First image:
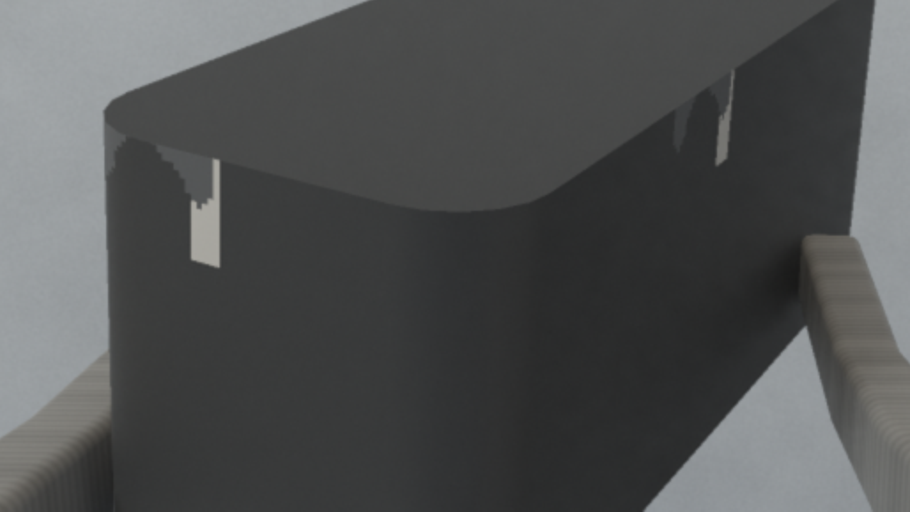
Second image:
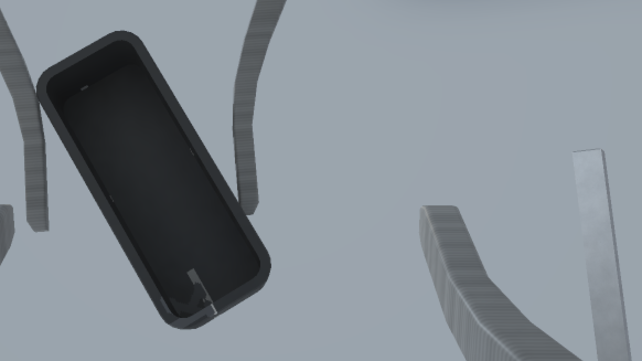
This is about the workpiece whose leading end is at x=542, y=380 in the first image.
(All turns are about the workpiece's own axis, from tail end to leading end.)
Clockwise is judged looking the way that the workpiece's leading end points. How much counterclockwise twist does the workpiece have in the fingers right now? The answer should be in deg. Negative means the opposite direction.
-26

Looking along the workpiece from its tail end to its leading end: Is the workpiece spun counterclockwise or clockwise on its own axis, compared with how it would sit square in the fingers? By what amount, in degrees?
Clockwise, 26 deg
